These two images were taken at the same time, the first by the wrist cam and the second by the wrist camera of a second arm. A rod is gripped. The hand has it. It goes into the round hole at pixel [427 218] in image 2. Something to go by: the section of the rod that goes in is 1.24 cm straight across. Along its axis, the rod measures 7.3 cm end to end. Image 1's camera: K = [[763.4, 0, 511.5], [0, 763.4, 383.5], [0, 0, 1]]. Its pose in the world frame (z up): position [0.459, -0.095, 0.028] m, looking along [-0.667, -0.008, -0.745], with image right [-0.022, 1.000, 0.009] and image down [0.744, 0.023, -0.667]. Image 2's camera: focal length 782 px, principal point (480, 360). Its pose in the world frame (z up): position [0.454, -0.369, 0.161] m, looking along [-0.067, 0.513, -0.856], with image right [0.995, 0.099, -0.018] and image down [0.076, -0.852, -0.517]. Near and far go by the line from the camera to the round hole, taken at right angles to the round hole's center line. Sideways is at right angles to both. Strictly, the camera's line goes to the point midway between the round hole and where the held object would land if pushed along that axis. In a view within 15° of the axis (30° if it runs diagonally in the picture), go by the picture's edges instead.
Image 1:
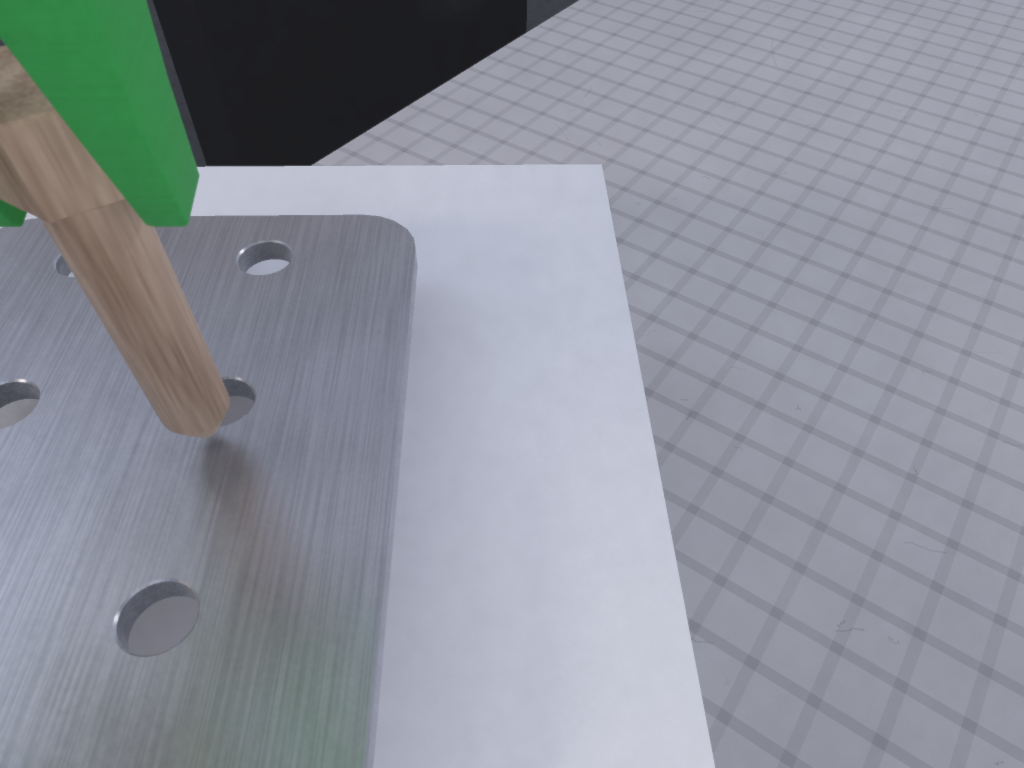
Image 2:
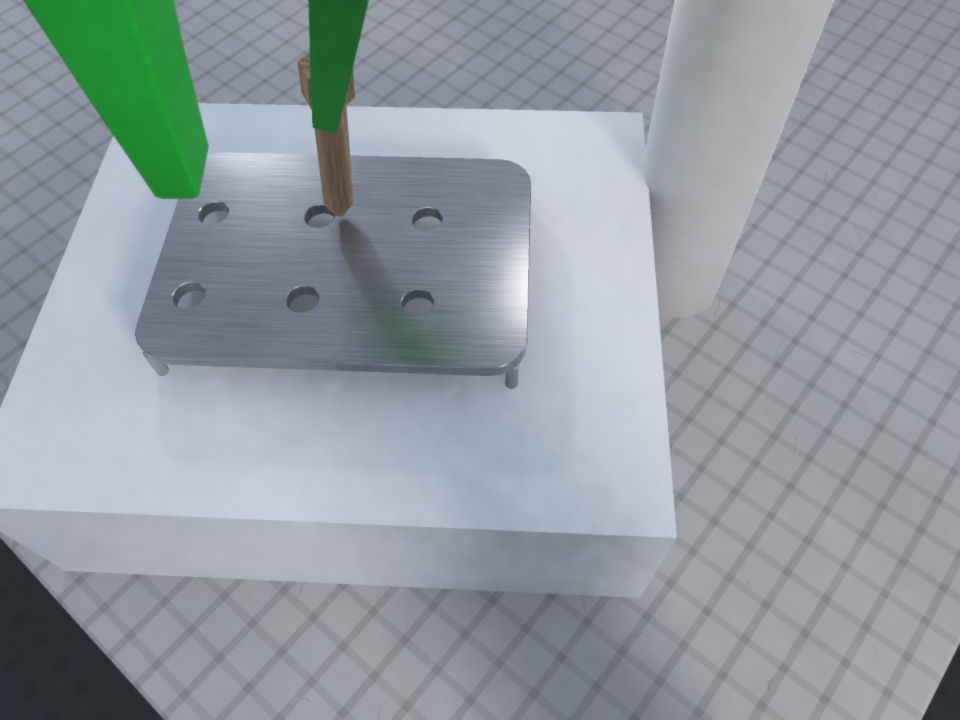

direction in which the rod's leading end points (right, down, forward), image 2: [-0.08, 0.54, 0.84]
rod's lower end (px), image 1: (206, 428)
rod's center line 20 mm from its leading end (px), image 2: (336, 177)
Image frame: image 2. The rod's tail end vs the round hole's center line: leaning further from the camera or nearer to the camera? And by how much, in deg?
0.3° further
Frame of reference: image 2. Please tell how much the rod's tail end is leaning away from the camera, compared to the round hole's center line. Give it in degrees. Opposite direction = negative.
0.3
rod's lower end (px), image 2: (339, 212)
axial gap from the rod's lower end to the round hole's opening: 2 mm
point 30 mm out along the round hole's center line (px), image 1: (80, 515)
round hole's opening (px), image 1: (156, 616)
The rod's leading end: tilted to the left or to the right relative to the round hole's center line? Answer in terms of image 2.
left
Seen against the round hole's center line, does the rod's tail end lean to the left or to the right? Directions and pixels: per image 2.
right
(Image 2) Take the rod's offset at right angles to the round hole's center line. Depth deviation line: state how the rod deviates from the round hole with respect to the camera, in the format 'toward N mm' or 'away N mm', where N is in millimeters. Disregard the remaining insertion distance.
away 9 mm
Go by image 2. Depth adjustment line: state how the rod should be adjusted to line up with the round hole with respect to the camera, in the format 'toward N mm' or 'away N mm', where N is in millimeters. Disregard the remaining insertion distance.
toward 9 mm
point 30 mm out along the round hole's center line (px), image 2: (421, 166)
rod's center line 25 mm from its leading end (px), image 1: (163, 345)
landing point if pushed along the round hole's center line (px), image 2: (340, 216)
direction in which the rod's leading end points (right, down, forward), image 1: [-0.04, 0.59, 0.81]
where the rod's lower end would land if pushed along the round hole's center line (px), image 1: (209, 436)
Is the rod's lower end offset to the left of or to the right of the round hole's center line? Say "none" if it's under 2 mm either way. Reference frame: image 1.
right
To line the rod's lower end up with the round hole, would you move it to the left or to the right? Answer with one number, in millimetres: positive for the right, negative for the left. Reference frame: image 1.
-22
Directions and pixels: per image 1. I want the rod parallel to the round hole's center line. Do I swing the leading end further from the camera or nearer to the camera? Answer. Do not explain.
nearer
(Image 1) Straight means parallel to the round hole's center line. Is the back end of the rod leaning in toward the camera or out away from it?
toward
